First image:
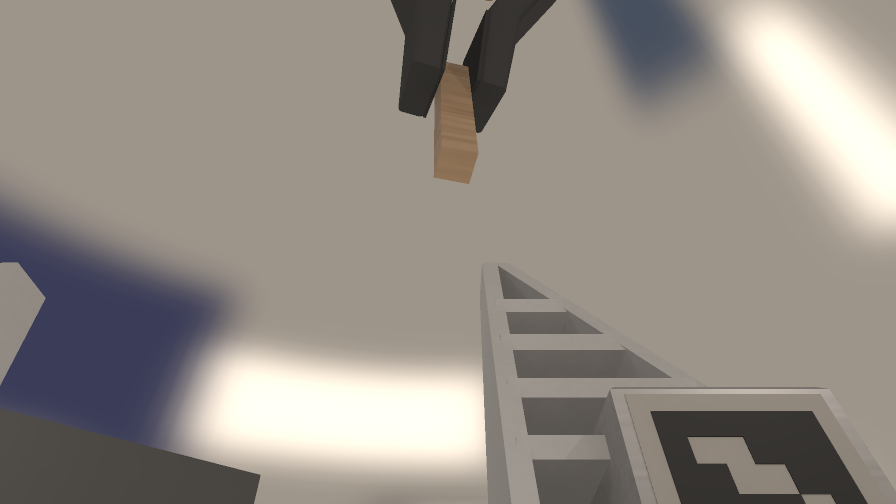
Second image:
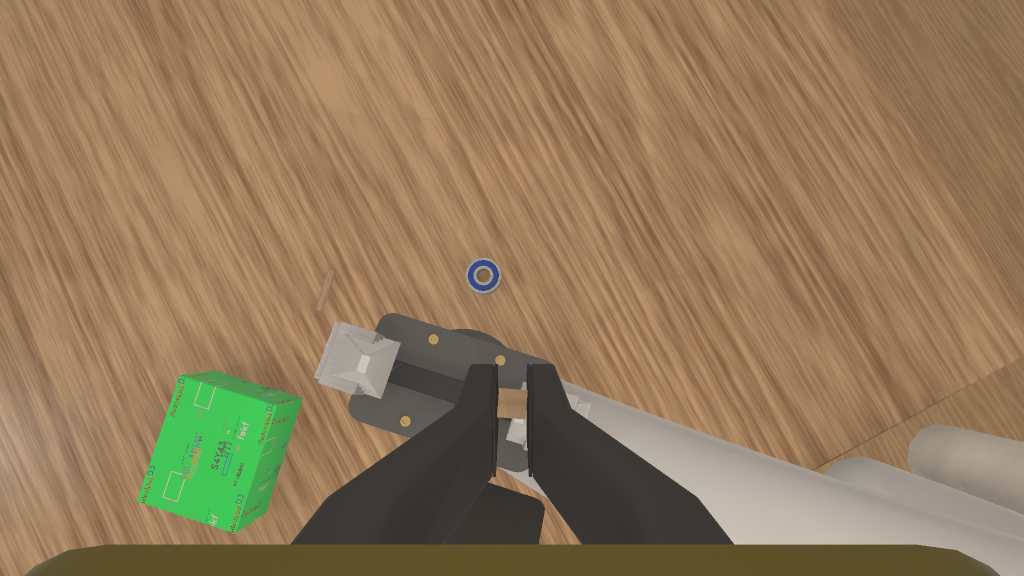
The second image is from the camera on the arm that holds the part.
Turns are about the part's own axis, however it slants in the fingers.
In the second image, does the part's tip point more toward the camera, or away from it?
Away
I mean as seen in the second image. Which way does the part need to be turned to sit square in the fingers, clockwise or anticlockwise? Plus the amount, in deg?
Anticlockwise, 4°
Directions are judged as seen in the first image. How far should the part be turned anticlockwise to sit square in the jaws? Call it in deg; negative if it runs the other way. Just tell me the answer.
-4
